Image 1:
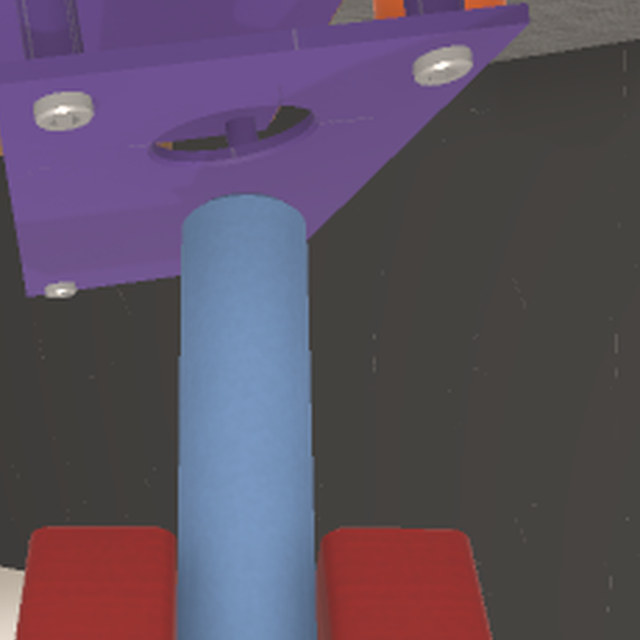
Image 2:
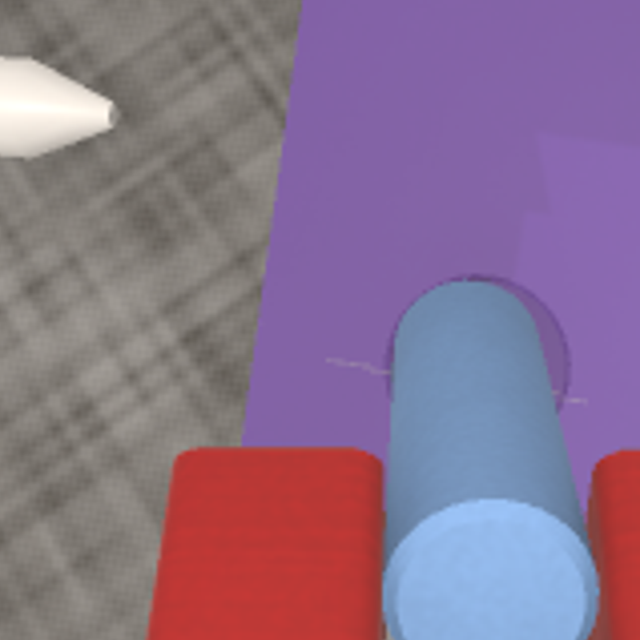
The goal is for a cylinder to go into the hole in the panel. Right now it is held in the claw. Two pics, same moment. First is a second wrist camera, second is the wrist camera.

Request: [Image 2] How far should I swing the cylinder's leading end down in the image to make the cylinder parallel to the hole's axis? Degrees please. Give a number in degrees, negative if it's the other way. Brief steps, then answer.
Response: Leading end at (466, 347)
30 mm back along its center line: (479, 486)
If it were straight, that would be at (409, 339)
The difference has a component of 147.7 px down in the image
At about 14.68 px/mm, that's 147.7 / 14.68 = 10.1 mm
Its back end leans asin(10.1 / 30) = 20° that way, so its leading end points up in the image
Answer: 20

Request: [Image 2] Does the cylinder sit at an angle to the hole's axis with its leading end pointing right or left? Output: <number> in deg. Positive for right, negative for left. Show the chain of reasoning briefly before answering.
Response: Leading end at (466, 347)
30 mm back along its center line: (479, 486)
If it were straight, that would be at (409, 339)
The difference has a component of 66.0 px right
At about 14.55 px/mm, that's 66.0 / 14.55 = 4.5 mm
Its back end leans asin(4.5 / 30) = 9° that way, so its leading end points left
Answer: -9

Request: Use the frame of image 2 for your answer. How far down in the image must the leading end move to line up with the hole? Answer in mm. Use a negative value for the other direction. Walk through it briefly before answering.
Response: Leading end at (466, 347), hole at (476, 368)
Gap along the axis ≈ 8.1 mm
Pushed straight in, it lands at (477, 349)
Its miss has a component of 18.8 px up in the image
Scale that way ≈ 10.76 px/mm
Offset = 18.8 / 10.76 = 1.7 mm
Answer: 1.7

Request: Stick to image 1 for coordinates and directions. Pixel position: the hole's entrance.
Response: (233, 139)

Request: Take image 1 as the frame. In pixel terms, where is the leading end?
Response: (243, 224)

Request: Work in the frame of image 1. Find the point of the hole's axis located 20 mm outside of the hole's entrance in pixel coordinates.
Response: (263, 338)

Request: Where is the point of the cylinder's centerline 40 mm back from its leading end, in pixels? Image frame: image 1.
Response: (246, 609)

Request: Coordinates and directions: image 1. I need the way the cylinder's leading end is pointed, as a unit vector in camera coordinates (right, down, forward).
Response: [0.01, -0.96, 0.28]

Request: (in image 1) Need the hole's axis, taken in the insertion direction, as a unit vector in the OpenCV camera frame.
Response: [-0.16, -0.99, -0.06]

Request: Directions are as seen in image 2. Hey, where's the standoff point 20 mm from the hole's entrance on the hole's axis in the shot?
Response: (445, 366)

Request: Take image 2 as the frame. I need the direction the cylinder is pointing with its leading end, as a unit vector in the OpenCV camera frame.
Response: [0.02, -0.38, 0.93]

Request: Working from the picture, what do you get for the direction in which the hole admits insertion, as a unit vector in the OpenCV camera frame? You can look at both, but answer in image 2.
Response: [0.19, -0.04, 0.98]

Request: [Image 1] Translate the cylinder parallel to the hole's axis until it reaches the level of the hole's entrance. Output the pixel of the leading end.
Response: (231, 144)

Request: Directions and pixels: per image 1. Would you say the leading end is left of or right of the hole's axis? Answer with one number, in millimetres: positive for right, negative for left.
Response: -0.3

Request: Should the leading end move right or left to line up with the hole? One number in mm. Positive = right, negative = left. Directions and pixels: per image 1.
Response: 0.3
